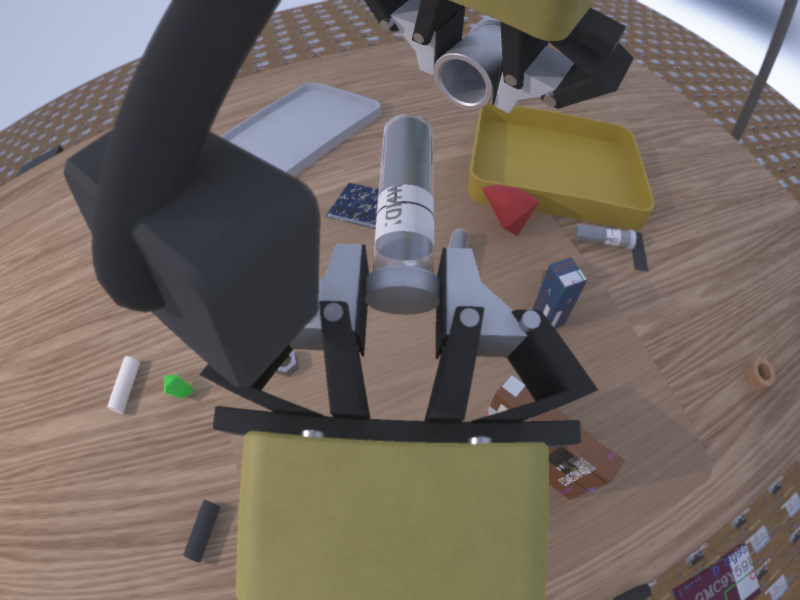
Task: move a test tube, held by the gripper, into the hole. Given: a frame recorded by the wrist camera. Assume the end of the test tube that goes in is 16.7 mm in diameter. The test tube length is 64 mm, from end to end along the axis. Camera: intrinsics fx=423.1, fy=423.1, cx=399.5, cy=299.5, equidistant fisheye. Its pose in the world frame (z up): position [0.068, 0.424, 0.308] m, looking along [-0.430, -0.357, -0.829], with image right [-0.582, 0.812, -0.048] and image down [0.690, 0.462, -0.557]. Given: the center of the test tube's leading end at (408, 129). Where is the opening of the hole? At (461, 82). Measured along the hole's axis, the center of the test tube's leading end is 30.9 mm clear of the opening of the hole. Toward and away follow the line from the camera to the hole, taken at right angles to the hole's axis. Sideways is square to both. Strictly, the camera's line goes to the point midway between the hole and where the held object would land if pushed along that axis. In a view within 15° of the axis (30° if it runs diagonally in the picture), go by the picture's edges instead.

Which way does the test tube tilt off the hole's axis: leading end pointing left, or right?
Left
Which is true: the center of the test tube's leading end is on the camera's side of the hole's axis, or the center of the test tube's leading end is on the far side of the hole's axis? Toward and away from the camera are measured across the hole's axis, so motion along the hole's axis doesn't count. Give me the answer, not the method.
Far side
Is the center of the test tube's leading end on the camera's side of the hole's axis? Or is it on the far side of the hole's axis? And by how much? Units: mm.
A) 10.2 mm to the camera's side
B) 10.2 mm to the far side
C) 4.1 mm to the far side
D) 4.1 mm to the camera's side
C
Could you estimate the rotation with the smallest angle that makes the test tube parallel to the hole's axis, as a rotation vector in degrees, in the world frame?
[-4, -5, -32]
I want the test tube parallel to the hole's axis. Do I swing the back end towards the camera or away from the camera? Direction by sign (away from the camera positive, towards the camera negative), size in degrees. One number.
17
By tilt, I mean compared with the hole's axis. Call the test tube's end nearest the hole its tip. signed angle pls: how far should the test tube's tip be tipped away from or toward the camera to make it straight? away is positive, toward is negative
-17°
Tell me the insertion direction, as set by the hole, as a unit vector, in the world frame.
[-0.99, 0.00, 0.14]
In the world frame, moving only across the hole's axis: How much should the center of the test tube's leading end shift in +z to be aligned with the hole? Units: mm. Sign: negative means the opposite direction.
2.3
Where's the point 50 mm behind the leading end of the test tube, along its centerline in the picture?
(403, 255)
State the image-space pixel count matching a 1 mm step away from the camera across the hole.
1.8
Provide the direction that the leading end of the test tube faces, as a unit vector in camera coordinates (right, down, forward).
[0.04, -0.92, 0.38]
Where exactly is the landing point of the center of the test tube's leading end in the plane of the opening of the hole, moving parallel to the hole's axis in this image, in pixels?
(453, 85)
